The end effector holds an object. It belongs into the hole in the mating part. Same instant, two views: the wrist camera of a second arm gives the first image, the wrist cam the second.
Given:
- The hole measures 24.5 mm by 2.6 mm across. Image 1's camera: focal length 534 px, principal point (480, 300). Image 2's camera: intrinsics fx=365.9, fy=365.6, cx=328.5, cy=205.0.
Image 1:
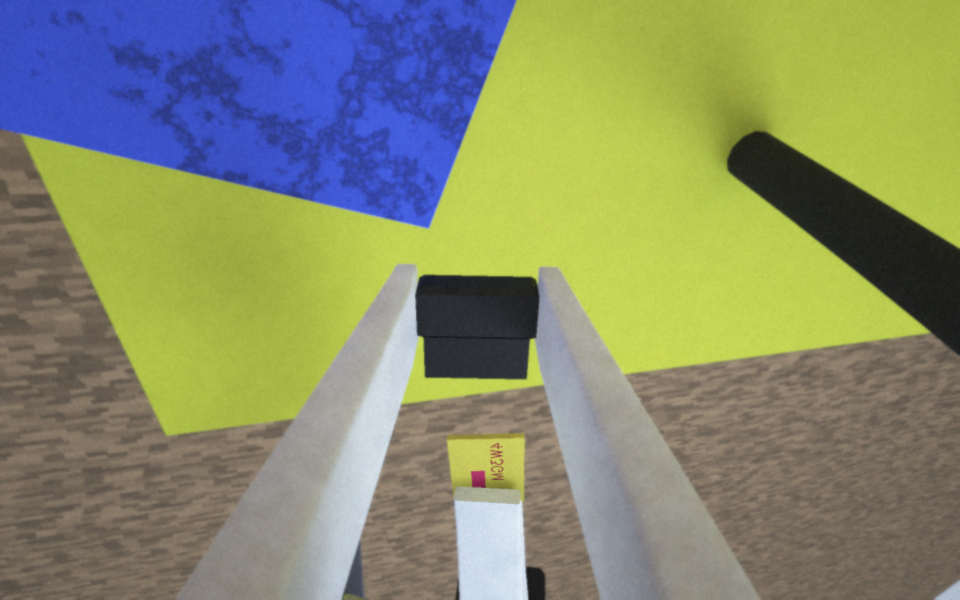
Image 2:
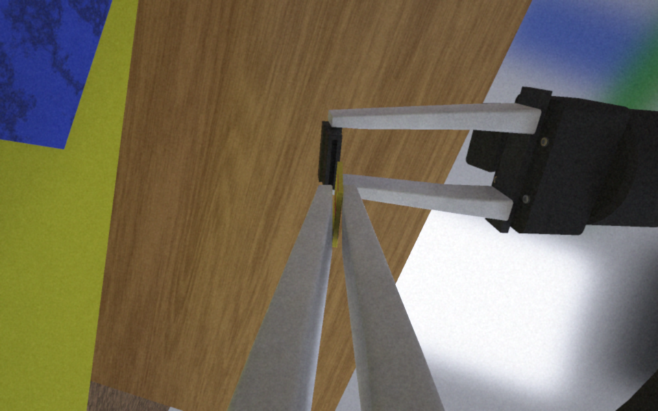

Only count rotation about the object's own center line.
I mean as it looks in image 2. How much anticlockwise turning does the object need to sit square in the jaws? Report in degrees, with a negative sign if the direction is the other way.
5
